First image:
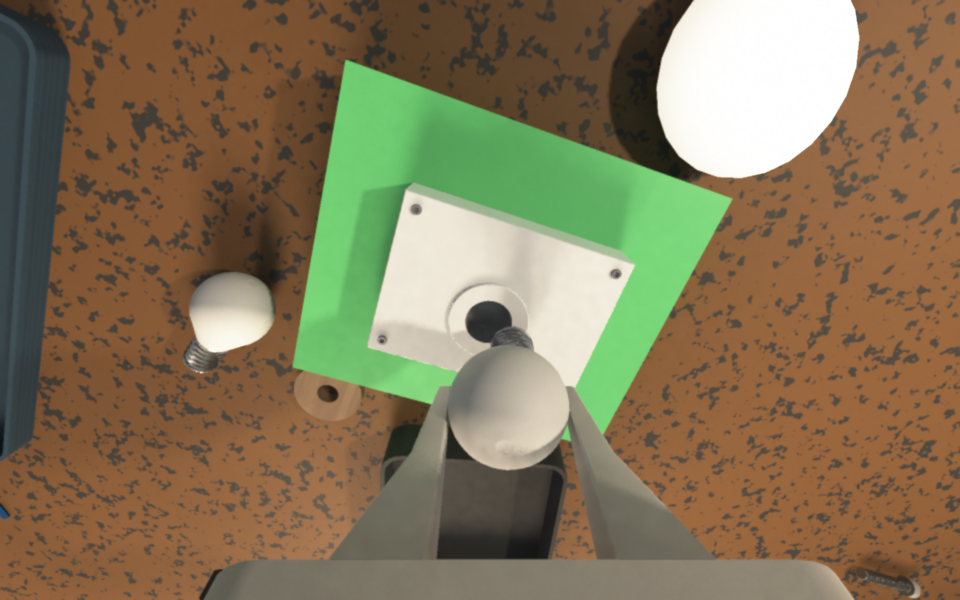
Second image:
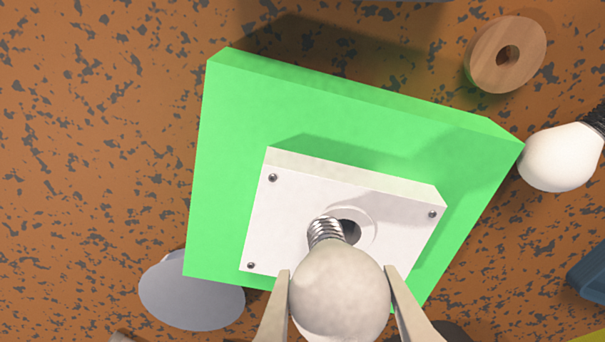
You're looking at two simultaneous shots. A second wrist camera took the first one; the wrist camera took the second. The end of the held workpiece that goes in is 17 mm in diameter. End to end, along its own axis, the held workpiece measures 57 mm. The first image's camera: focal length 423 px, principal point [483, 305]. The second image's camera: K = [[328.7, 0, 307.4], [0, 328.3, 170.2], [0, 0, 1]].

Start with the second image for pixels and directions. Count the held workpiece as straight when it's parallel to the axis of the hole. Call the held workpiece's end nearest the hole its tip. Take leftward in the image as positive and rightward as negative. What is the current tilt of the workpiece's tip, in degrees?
5°
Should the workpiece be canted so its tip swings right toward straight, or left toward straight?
Right
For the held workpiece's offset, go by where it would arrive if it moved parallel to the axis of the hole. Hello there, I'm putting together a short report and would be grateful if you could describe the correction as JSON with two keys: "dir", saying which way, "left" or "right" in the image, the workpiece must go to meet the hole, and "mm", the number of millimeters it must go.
{"dir": "right", "mm": 8.6}
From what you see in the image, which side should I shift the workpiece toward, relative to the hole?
The right
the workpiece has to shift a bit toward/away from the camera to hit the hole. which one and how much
away, 8.0 mm
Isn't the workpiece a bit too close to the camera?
Yes
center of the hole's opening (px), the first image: [488, 322]
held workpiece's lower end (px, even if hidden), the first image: [512, 344]
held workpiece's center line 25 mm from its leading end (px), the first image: [509, 380]
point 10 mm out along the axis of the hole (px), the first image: [488, 334]
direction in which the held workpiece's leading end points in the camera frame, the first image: [0.09, -0.40, 0.91]
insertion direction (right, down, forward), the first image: [0.00, -0.40, 0.92]
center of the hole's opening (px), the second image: [342, 234]
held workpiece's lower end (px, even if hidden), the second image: [323, 229]
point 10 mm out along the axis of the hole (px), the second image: [344, 248]
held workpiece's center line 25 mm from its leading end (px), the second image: [332, 268]
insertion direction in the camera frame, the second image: [0.00, -0.48, 0.88]
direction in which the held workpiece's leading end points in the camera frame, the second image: [-0.10, -0.47, 0.88]
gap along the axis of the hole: 4.7 mm
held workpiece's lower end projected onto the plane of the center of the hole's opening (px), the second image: [323, 222]
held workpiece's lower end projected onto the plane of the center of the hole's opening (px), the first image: [511, 339]
